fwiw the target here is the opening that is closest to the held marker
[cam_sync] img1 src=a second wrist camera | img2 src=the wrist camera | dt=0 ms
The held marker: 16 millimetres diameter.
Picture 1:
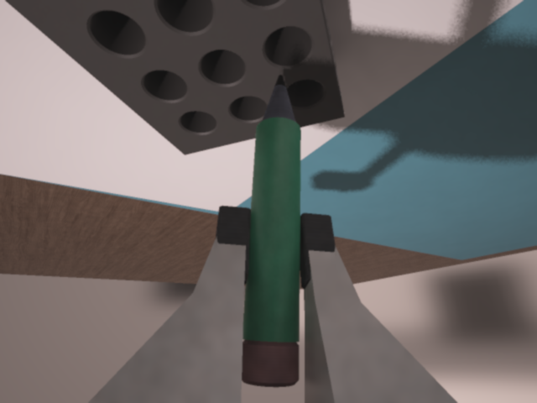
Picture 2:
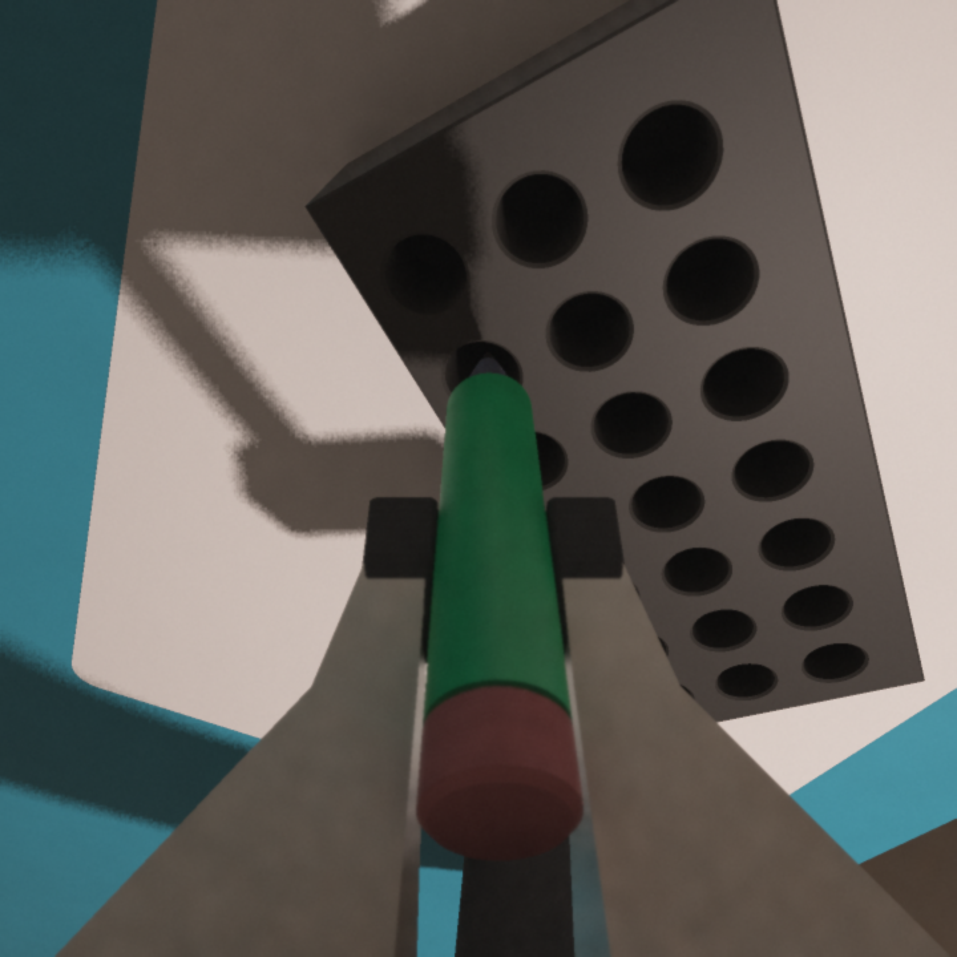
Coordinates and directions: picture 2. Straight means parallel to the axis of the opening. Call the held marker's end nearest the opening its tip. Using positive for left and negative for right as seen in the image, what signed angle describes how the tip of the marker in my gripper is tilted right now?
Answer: 4°
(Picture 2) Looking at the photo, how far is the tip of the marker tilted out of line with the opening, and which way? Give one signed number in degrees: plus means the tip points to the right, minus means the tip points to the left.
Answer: -4°
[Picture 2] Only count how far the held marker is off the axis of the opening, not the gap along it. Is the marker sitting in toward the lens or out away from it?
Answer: in
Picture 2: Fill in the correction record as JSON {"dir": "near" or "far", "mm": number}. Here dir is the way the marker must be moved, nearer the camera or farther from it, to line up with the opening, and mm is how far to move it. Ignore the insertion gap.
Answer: {"dir": "far", "mm": 8.4}
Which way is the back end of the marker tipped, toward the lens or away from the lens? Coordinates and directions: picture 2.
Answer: Toward the lens
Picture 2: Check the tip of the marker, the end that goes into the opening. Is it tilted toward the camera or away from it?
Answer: Away from it
